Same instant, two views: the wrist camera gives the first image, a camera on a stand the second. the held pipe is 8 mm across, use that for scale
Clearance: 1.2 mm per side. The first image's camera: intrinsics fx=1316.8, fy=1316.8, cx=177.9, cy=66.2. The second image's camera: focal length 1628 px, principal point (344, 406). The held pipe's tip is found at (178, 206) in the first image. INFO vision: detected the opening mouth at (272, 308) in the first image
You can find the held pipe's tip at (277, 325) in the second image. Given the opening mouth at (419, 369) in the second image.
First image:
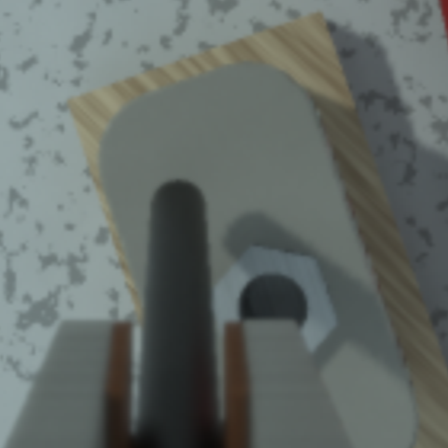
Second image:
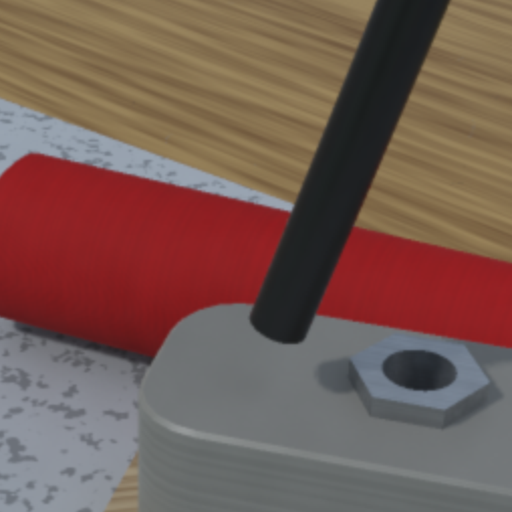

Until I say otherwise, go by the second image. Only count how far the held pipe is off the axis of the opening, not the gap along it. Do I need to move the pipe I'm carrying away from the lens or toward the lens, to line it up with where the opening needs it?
I need to move it away from the lens.
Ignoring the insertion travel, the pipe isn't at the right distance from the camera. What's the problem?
It's too close to the camera.
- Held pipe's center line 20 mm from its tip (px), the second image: (331, 198)
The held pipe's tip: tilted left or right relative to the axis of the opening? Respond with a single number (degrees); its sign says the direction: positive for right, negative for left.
-17
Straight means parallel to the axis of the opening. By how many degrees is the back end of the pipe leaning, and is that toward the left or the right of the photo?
17°, toward the right.
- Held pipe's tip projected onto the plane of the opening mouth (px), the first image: (185, 204)
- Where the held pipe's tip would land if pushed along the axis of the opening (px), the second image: (275, 375)
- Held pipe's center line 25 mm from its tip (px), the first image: (178, 264)
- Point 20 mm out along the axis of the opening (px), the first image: (262, 324)
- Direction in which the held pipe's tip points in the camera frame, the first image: [0.00, -0.18, 0.98]
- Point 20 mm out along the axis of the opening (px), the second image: (434, 240)
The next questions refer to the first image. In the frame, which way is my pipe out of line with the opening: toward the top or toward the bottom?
top
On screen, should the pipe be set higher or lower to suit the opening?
lower
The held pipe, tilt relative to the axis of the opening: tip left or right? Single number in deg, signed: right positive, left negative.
-8
